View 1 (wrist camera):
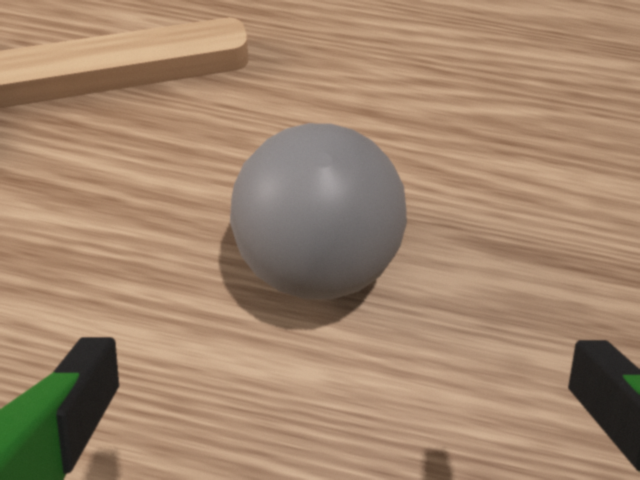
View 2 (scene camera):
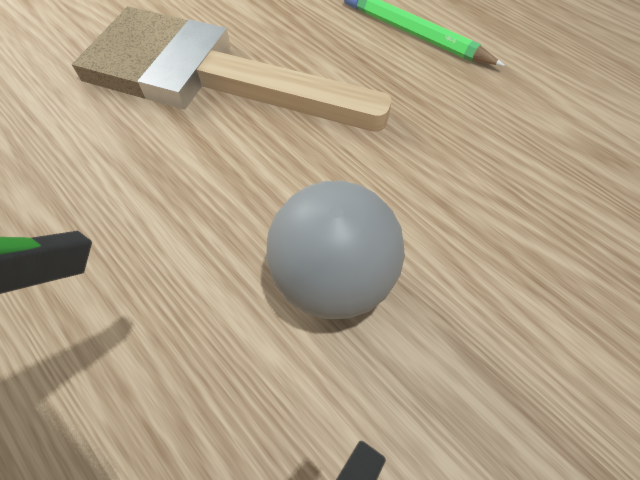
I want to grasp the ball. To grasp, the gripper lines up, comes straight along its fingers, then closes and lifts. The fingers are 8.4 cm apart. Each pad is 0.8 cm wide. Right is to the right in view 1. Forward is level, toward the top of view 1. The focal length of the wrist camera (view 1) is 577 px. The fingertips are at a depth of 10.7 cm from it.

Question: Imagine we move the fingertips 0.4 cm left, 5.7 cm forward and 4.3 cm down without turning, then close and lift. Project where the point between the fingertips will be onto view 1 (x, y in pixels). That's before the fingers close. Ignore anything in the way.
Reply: [316, 217]

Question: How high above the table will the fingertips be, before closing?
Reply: 3.3 cm

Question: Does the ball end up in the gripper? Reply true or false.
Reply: true

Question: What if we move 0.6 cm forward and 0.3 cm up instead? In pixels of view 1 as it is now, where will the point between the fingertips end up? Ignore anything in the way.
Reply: [348, 330]

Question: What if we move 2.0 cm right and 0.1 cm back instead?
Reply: [454, 370]

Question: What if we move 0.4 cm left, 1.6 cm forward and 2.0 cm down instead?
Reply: [322, 317]

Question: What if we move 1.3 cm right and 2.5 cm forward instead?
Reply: [408, 245]
